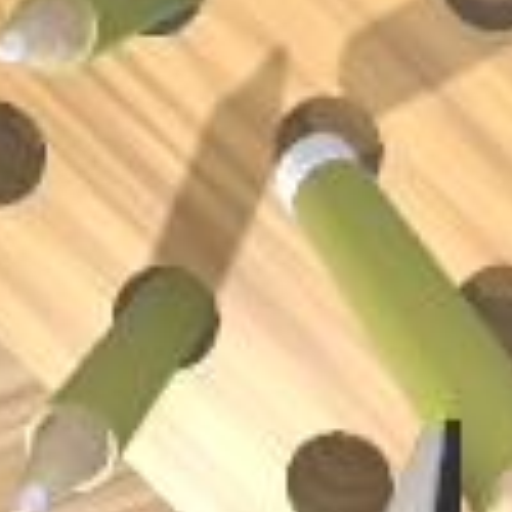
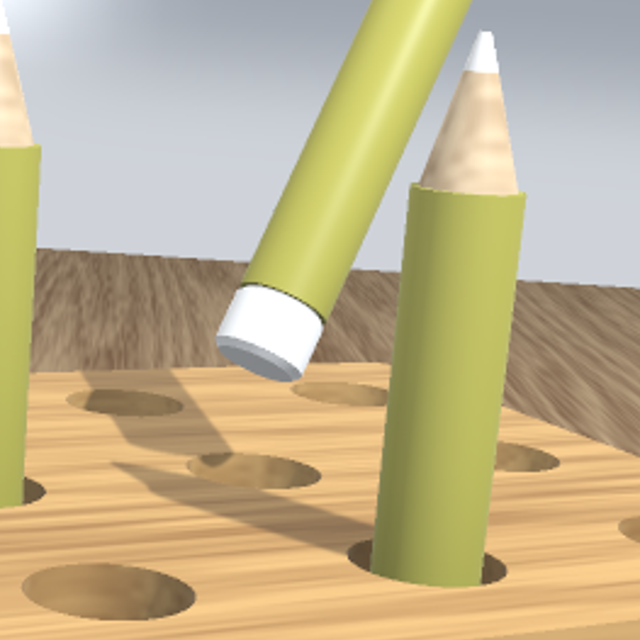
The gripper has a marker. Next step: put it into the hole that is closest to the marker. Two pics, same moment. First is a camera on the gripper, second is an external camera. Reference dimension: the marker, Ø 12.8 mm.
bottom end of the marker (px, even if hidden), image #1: (314,168)
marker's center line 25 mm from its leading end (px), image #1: (370,251)
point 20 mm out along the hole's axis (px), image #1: (305,186)
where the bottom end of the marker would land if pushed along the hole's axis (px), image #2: (246,468)
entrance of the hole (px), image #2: (253,470)
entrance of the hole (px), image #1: (328,150)
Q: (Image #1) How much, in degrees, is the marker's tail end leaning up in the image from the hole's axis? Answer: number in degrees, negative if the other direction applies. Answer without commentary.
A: -12
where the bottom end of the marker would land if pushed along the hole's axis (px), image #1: (330,143)
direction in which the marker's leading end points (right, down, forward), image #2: [-0.42, 0.89, -0.16]
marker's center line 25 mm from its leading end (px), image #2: (329,202)
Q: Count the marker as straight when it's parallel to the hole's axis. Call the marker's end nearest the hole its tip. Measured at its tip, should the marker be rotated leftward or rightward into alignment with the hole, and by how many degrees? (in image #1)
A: Rightward, 28°
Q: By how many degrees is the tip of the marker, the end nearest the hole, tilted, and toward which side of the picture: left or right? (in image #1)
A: 28° to the left
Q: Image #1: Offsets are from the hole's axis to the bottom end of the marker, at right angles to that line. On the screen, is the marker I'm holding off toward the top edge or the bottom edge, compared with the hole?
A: top
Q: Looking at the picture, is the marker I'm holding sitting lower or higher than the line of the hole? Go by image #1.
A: higher
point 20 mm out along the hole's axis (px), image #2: (266,325)
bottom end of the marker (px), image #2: (255,364)
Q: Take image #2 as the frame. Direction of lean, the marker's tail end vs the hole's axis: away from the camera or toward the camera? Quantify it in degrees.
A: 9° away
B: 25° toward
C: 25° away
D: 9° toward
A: C
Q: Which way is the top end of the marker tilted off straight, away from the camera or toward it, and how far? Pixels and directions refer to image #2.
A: Away from the camera, 25 degrees
